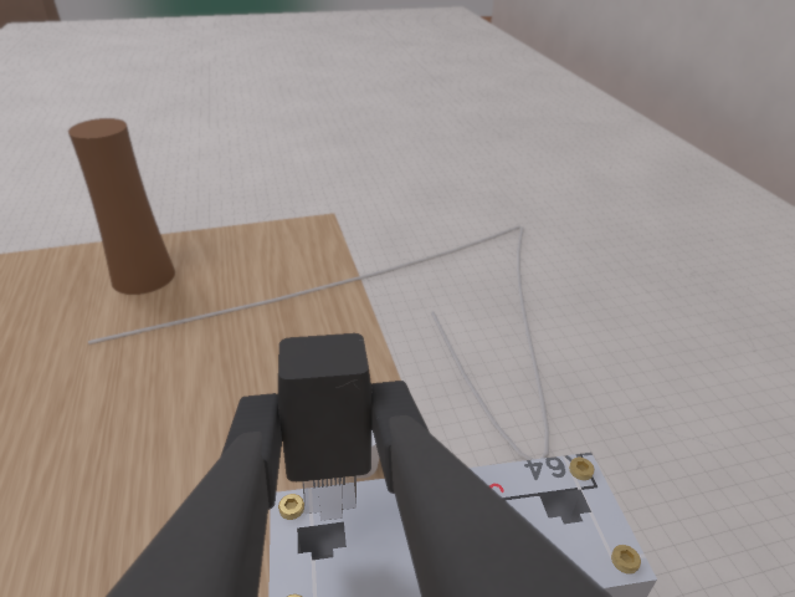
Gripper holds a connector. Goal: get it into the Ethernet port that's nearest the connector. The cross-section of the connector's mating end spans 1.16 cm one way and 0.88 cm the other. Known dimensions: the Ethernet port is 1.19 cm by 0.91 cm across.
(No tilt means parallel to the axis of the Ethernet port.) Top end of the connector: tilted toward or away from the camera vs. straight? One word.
away

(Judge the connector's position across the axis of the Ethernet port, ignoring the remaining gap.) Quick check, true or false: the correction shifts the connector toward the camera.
False

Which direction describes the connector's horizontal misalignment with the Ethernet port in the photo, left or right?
Right

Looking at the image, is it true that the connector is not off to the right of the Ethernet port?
No

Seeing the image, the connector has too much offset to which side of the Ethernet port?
The right

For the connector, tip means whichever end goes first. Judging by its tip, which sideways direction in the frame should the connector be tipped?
Right
